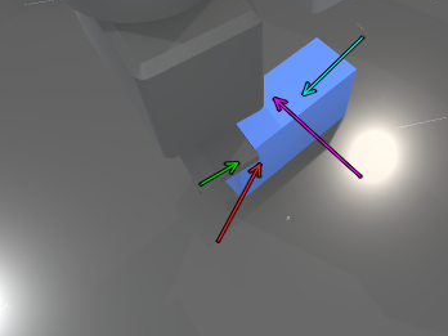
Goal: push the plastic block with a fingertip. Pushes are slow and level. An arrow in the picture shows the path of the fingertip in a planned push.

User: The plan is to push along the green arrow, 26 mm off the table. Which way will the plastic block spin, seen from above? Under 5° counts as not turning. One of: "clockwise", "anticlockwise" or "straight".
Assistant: straight
